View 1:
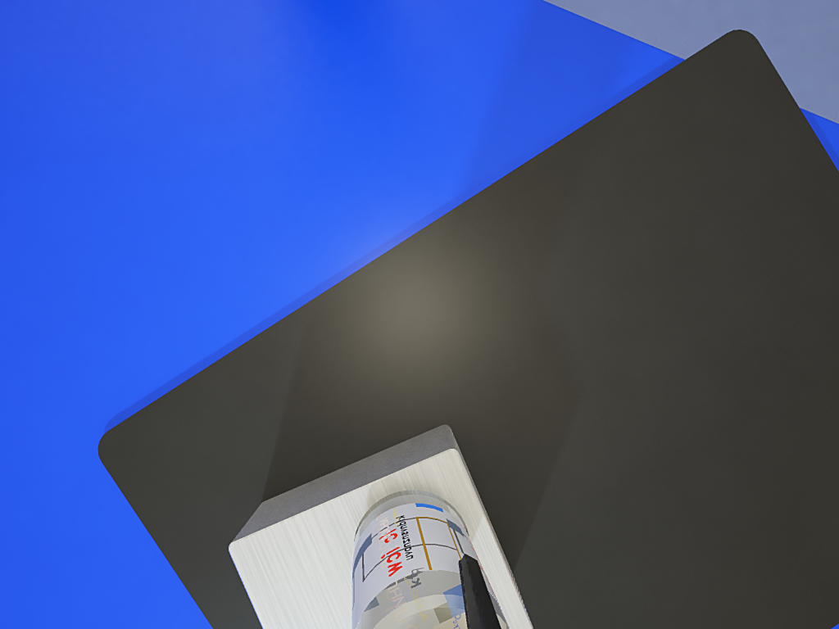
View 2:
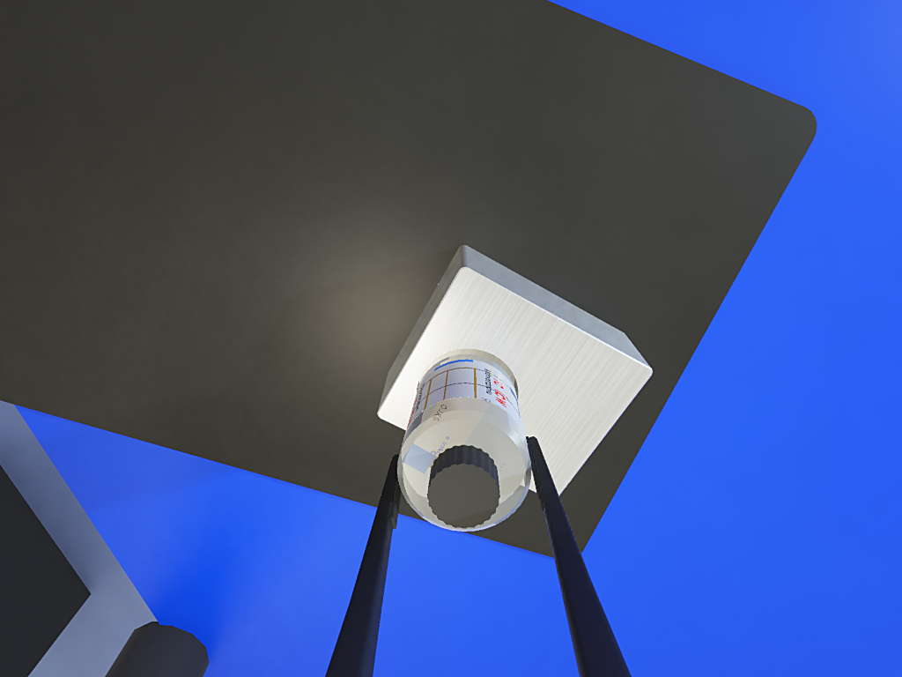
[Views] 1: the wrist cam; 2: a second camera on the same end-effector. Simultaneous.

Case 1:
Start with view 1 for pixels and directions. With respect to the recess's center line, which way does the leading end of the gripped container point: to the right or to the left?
Left
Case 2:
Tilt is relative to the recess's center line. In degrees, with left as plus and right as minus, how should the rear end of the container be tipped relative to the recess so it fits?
+6°
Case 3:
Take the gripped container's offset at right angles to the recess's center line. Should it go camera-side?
No.
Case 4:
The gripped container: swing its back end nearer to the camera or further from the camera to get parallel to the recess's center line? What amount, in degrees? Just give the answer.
3° nearer
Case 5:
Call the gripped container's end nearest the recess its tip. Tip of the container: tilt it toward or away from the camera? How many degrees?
Away, 3°
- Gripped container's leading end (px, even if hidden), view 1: (410, 548)
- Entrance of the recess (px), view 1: (412, 548)
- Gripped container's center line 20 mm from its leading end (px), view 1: (417, 580)
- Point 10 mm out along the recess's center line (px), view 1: (412, 561)
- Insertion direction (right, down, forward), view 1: [-0.02, -0.02, 1.00]
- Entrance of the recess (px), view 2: (467, 395)
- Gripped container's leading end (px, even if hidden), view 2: (466, 400)
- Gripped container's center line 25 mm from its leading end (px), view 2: (465, 425)
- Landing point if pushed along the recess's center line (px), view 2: (466, 397)
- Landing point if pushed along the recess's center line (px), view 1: (410, 545)
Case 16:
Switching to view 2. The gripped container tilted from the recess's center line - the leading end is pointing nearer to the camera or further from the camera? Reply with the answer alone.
Further
